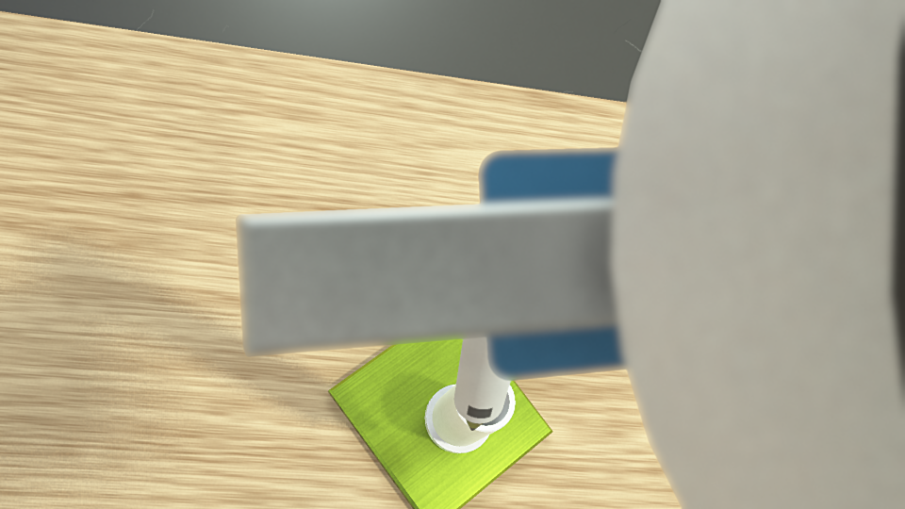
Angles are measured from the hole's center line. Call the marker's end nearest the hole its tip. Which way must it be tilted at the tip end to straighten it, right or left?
left
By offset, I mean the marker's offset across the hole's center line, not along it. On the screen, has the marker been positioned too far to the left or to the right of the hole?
It has been positioned too far to the left.
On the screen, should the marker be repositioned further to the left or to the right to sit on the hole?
It should be repositioned further to the right.
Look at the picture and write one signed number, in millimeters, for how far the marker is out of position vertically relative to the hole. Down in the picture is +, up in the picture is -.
+9.9 mm
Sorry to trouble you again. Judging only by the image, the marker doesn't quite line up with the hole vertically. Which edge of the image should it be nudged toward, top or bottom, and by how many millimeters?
Top, 9.9 mm
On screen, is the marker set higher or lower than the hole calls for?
lower
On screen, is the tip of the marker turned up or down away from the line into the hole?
down
